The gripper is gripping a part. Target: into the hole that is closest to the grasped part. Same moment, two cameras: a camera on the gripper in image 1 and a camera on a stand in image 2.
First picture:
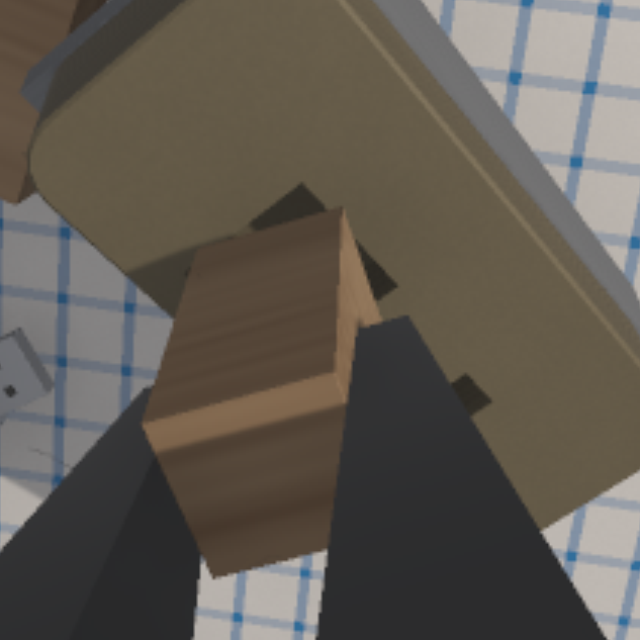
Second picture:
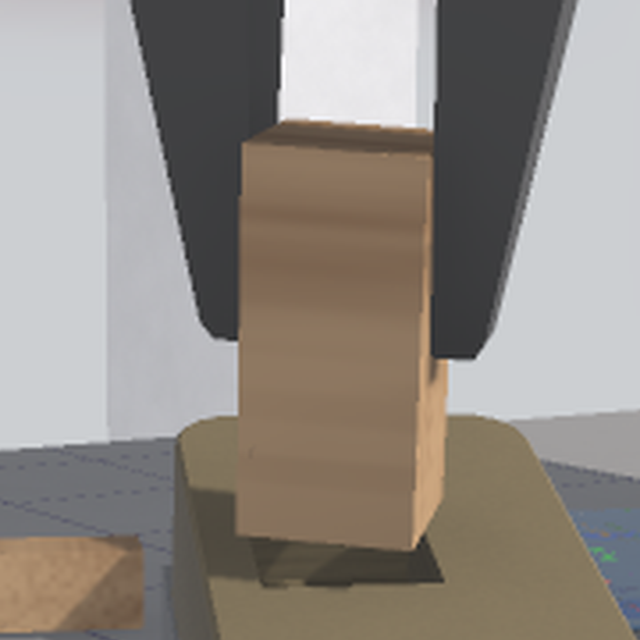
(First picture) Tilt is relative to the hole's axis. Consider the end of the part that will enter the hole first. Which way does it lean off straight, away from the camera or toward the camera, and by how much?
Away from the camera, 6°
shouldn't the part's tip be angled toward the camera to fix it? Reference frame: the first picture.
yes
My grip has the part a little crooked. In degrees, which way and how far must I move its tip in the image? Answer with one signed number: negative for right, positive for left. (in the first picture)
5°
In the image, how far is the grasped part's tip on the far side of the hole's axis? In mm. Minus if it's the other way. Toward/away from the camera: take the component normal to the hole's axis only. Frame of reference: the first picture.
0
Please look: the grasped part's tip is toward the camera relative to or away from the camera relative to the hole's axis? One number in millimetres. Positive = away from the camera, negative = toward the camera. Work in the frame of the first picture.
0
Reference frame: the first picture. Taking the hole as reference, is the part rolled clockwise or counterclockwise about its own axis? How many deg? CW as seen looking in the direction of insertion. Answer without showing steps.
clockwise, 21°
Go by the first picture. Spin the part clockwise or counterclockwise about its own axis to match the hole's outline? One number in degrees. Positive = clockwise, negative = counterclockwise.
-21
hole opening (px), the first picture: (292, 279)
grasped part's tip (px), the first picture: (294, 293)
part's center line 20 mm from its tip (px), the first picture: (283, 383)
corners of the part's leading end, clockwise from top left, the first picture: (197, 248), (342, 205), (387, 337), (249, 375)
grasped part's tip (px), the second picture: (343, 516)
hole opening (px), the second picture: (340, 543)
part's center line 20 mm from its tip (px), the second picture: (349, 312)
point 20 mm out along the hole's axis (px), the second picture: (352, 351)
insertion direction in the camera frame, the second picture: [-0.10, 0.90, 0.43]
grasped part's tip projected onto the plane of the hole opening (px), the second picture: (341, 543)
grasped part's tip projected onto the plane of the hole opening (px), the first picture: (293, 280)
